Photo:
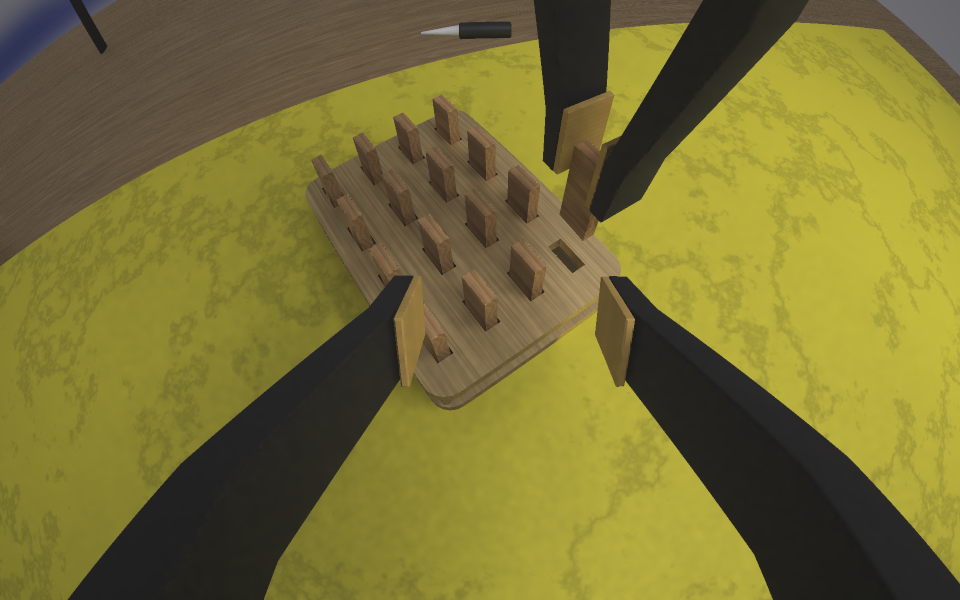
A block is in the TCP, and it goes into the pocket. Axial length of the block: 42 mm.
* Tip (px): [576, 224]
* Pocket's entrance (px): [566, 255]
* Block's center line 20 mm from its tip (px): [584, 194]
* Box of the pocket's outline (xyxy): [547, 238, 585, 273]
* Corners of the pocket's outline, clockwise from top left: [547, 246], [560, 238], [585, 264], [572, 273]
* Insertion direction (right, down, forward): [0.02, 0.45, 0.89]
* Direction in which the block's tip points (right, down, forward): [0.01, 0.43, 0.91]
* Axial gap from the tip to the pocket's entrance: 24.4 mm
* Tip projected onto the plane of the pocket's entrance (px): [568, 256]
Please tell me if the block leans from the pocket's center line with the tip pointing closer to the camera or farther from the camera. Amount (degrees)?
1° farther
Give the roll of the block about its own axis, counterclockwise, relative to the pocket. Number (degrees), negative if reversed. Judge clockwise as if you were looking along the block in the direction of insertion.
-3
